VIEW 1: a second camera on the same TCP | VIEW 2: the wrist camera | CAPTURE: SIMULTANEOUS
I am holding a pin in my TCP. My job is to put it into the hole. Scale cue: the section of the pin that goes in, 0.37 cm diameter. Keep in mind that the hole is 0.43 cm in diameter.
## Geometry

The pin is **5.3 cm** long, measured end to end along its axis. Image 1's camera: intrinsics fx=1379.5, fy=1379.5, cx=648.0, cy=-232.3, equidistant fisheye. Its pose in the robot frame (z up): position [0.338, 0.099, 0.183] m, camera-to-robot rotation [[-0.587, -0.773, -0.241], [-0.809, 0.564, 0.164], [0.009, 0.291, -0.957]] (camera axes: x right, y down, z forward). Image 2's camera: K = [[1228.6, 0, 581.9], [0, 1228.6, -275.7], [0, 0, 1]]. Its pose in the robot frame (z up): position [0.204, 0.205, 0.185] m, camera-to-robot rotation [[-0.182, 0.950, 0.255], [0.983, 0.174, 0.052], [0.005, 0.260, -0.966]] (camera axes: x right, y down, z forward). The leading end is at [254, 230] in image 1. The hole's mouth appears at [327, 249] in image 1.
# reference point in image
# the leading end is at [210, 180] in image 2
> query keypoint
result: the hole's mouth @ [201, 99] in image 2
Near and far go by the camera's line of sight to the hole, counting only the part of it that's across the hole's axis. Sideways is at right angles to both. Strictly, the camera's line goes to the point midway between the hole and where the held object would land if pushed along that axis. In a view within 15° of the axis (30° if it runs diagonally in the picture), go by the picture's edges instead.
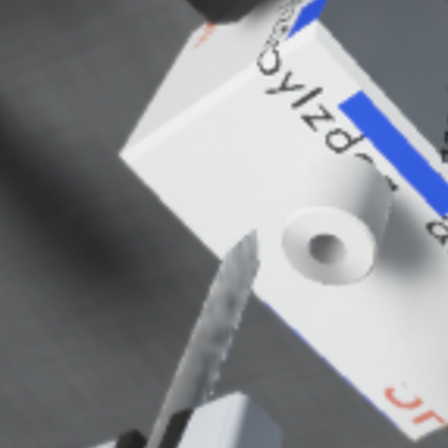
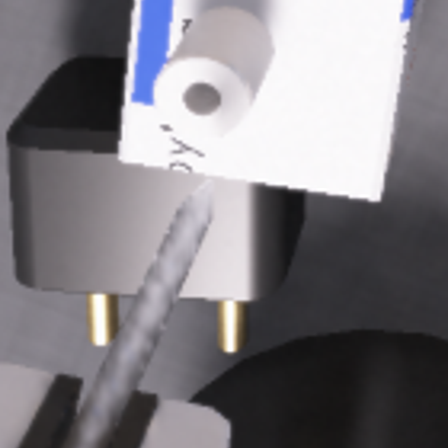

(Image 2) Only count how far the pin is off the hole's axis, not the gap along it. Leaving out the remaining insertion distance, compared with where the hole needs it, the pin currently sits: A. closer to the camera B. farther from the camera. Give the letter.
B
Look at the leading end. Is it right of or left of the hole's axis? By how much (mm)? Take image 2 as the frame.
right, 4.8 mm
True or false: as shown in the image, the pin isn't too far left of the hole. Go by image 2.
True
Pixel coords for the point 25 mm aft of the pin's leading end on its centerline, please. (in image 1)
[192, 389]
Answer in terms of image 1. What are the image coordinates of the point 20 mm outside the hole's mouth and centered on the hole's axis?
[289, 371]
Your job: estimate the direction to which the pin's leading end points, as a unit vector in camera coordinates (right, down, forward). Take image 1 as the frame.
[-0.01, -0.29, 0.96]
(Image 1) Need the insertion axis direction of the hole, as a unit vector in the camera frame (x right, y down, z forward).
[-0.01, -0.29, 0.96]
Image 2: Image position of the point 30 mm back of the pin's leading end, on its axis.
[109, 397]
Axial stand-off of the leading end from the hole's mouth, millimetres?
3.4 mm
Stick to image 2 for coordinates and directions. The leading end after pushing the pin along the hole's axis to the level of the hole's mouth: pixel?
[219, 161]
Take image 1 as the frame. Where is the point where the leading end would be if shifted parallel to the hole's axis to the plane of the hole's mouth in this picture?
[261, 212]
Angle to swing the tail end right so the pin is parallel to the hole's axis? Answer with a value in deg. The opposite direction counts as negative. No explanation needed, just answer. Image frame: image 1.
0.0
